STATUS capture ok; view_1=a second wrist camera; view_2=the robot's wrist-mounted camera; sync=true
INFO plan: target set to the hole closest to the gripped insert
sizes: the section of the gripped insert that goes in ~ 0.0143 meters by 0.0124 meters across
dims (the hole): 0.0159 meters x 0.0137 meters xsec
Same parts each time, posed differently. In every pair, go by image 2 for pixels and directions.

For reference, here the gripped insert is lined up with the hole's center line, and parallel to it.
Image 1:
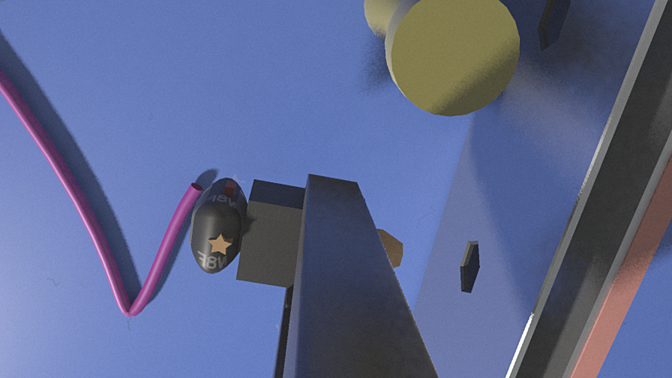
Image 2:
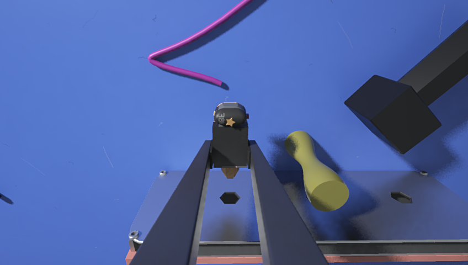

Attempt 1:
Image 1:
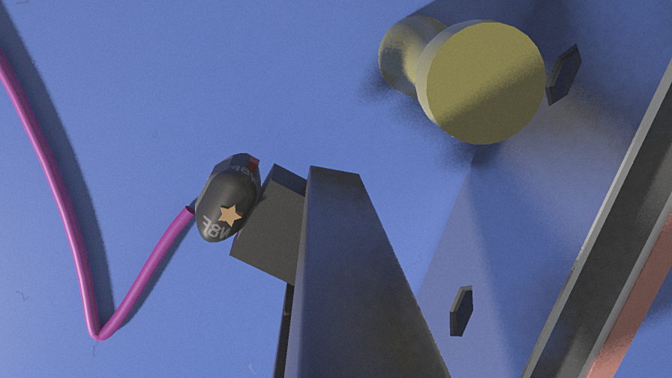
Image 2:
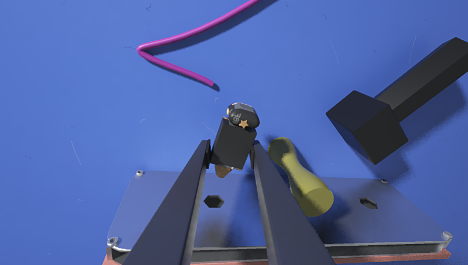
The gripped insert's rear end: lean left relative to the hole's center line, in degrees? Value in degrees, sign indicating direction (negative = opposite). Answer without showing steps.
-11
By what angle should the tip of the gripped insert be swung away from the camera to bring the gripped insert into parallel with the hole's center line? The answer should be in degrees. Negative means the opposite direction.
+1
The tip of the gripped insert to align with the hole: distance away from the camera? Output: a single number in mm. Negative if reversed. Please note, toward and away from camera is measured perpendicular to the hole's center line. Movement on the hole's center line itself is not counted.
-3.7
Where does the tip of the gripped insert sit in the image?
(220, 175)
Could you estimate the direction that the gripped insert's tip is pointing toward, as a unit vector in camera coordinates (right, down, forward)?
[-0.33, 0.87, 0.37]

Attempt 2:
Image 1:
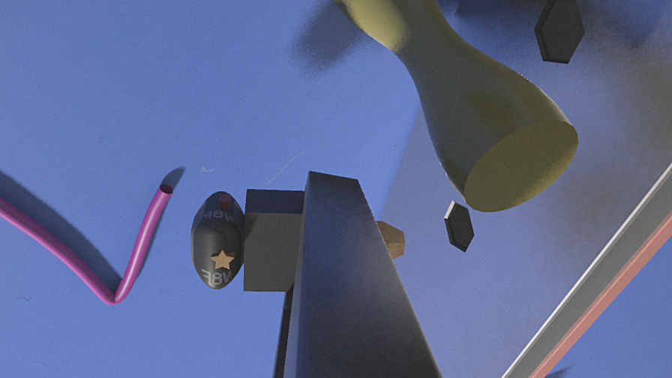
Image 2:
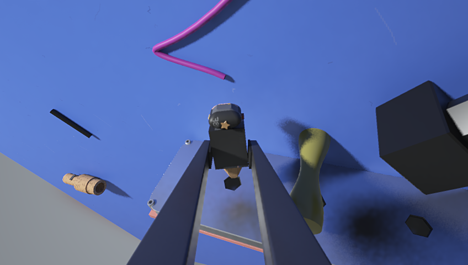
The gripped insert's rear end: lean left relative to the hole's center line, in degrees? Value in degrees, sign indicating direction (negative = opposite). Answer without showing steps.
-4
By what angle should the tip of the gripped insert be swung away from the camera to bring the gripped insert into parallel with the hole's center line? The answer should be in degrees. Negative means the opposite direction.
+17
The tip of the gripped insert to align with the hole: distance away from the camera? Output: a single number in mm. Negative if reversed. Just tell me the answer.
+11.3
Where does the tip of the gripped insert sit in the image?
(233, 175)
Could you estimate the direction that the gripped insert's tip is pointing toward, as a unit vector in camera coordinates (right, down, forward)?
[0.11, 0.87, 0.47]
